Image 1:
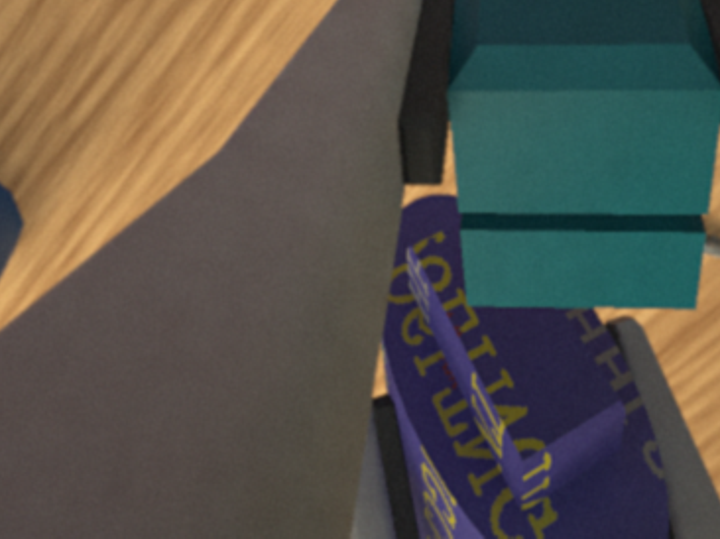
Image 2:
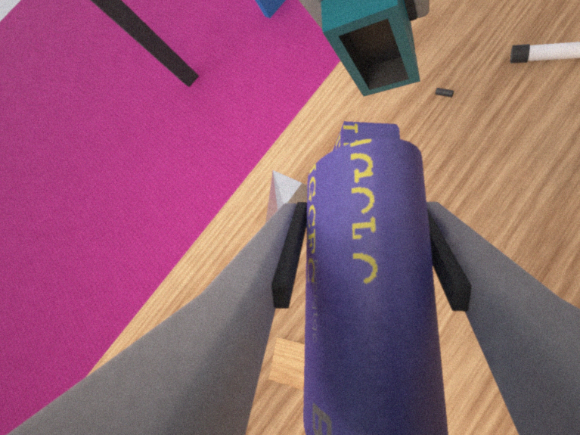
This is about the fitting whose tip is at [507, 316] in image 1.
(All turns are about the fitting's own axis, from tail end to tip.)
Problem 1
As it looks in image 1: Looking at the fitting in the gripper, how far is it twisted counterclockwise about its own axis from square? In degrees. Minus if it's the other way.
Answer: 10.4
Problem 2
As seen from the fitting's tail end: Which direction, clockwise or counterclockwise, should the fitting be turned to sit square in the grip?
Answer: Counterclockwise
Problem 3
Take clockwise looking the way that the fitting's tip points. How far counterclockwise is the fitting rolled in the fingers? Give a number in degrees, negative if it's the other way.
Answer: -10.4
